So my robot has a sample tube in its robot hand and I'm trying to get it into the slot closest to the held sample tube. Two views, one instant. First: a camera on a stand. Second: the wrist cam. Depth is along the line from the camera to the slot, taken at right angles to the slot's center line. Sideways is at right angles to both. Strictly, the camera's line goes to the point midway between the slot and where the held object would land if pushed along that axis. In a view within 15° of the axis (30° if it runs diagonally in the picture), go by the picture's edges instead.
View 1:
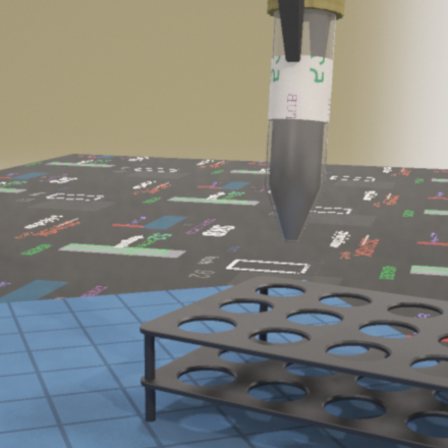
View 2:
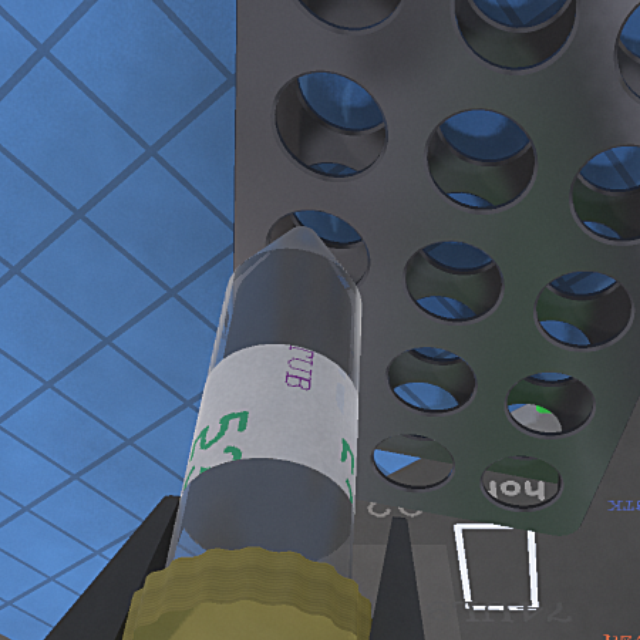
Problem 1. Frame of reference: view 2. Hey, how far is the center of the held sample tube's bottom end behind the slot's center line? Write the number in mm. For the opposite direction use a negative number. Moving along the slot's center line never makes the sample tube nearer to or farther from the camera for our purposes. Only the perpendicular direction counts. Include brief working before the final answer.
View 2: tip at [302, 239], slot at [329, 129]
View 1: tip at [291, 241], slot at [279, 336]
Let g be the gap along the axis, d the offset away from view 2's camera, and s the offset to the right in view 2
s ≈ 3.4 mm
In view 2 it looks 23.2 mm out along the axis: 0.49 g + 0.87 d - 0.01 s = 23.2
In view 1 it looks 41.4 mm out along the axis: 0.95 g - 0.19 d + 0.23 s = 41.4
Solving: g = 43.2 mm, d = 2.4 mm
=> 2.4
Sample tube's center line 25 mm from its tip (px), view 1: [294, 183]
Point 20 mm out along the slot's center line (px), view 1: [280, 293]
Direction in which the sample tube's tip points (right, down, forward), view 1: [-0.06, 0.99, 0.12]
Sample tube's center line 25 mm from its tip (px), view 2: [294, 310]
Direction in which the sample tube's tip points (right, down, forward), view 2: [-0.09, -0.70, 0.70]
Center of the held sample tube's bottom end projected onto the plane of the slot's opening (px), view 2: [339, 143]
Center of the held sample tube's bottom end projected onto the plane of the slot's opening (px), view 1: [288, 336]
